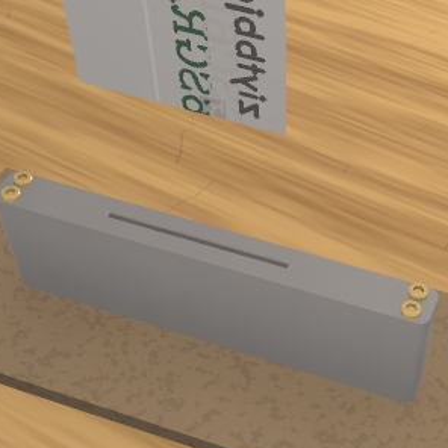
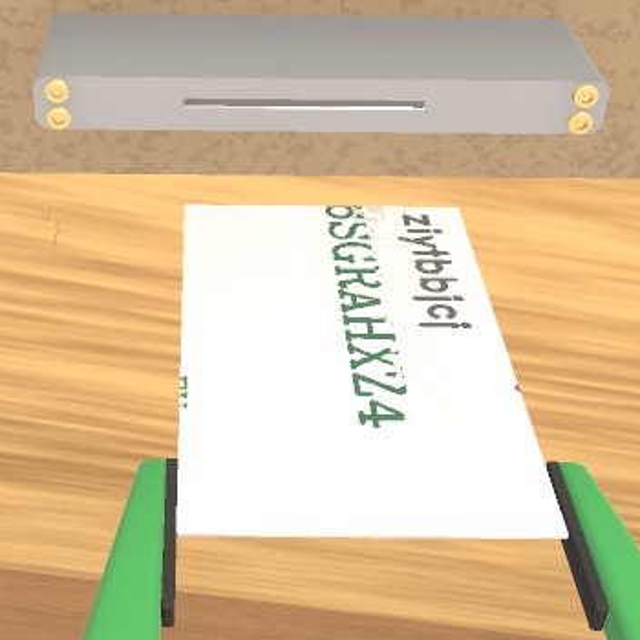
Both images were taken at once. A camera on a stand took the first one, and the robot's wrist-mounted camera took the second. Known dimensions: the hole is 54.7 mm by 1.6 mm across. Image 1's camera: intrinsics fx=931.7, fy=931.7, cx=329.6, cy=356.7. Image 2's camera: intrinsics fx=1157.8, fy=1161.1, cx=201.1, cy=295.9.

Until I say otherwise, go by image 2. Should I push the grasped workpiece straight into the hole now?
Yes. It's lined up and straight, so slide it straight in.
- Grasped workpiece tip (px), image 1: (181,107)
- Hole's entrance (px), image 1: (195,239)
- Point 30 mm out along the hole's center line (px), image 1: (186,155)
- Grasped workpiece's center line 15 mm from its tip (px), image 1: (174,53)
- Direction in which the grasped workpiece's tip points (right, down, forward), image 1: [-0.03, 0.60, 0.80]
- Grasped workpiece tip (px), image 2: (321,207)
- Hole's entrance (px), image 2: (304,104)
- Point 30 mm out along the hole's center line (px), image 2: (314,169)
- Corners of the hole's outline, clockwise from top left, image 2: (188,100), (420,102), (419,108), (188,106)
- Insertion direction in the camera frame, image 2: [0.00, -0.59, 0.81]
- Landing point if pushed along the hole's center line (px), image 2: (305,104)
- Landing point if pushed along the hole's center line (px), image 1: (196,239)
